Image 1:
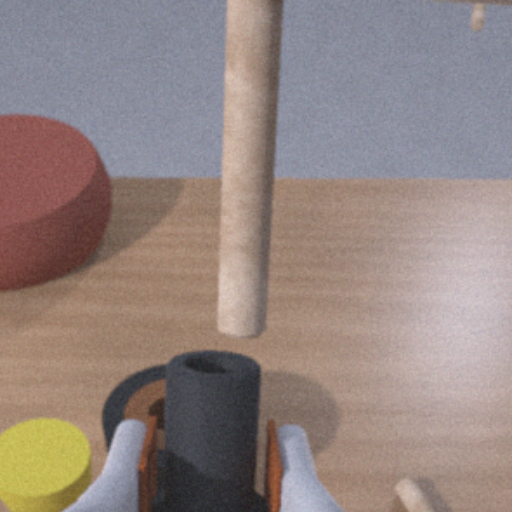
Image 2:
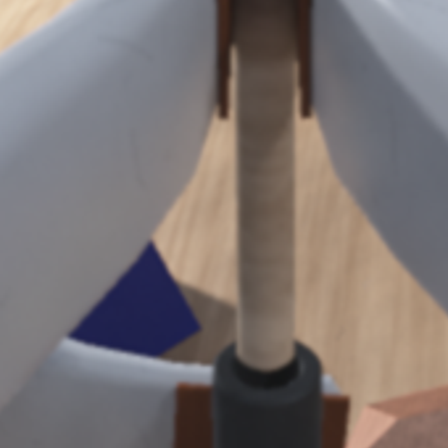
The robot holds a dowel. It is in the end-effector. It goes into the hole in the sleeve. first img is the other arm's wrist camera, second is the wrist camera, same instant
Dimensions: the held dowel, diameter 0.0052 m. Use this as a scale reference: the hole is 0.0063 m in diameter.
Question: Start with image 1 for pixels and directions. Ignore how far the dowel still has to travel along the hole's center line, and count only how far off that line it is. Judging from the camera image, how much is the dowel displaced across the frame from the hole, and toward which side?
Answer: 2.9 mm toward the right

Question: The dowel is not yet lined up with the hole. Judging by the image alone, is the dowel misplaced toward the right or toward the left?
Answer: Toward the right
